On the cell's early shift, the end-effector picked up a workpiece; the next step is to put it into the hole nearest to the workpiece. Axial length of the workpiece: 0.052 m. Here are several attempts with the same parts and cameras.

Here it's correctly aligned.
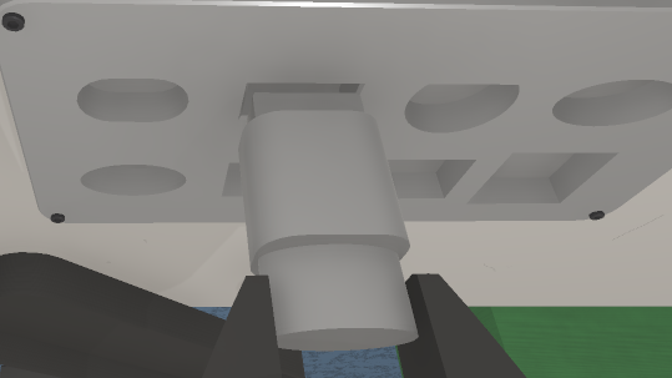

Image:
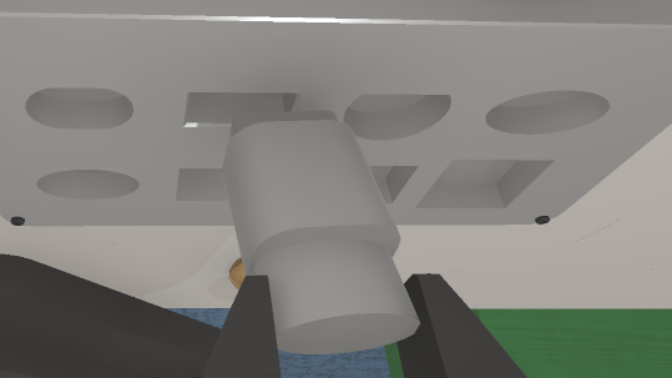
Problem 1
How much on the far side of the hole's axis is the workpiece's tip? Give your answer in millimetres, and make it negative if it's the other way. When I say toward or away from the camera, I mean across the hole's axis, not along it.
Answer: +3.2
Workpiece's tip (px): (278, 128)

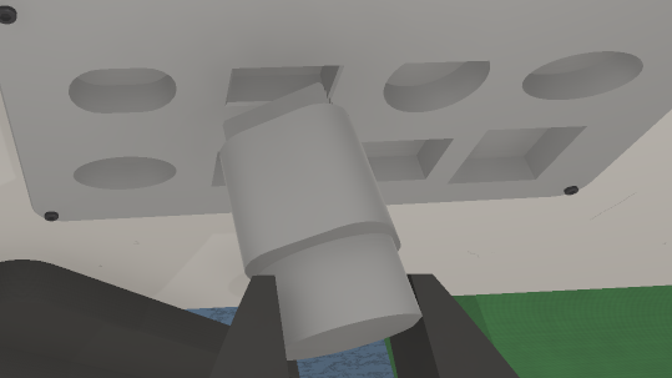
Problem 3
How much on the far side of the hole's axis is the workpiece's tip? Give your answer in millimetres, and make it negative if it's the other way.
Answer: -0.8
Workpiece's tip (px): (279, 114)

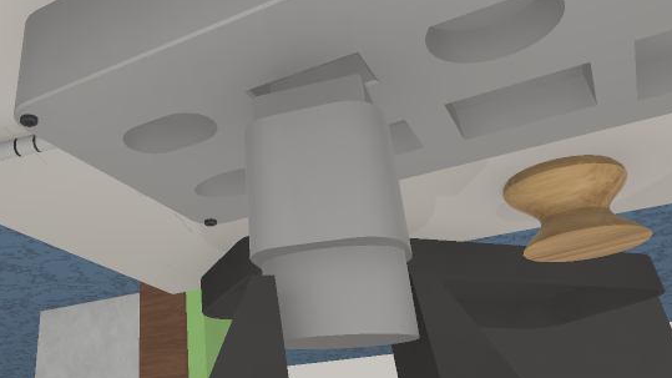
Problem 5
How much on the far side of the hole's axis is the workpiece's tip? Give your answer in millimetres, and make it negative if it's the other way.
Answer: +0.4
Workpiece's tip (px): (311, 97)

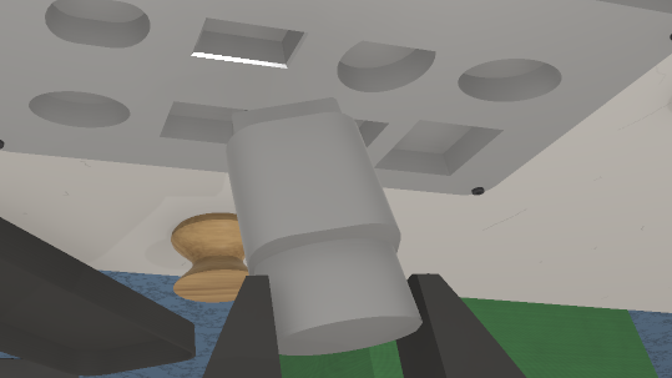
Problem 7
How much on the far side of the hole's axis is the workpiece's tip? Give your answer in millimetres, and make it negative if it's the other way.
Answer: +3.3
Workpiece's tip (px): (282, 120)
